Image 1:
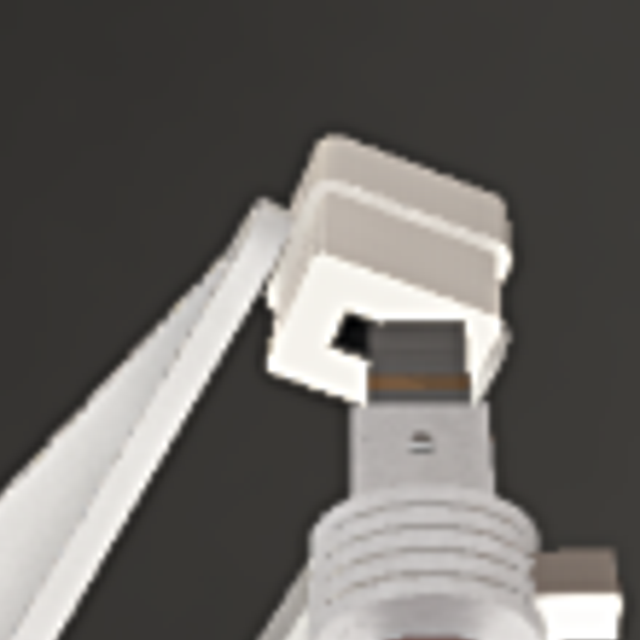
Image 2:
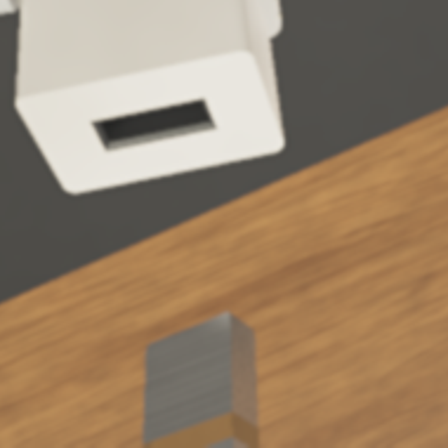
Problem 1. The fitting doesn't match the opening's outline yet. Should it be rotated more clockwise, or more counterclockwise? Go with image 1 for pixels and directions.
It should be rotated more clockwise.
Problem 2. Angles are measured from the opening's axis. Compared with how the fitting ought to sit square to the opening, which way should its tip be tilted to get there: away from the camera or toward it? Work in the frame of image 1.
Away from the camera
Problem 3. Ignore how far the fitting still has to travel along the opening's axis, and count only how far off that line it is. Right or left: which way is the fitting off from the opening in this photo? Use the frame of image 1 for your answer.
It's off to the right.
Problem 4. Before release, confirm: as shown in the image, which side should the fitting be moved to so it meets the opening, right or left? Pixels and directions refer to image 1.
Left
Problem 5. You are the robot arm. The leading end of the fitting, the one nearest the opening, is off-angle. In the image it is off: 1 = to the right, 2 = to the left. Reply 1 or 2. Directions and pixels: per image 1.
2
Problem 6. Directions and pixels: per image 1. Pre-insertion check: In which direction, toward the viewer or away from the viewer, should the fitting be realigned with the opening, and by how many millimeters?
Away from the viewer, 11 mm
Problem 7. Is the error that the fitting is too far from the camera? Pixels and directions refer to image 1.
No
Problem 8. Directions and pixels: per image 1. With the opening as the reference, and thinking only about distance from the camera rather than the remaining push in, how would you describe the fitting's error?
Closer to the camera than the target
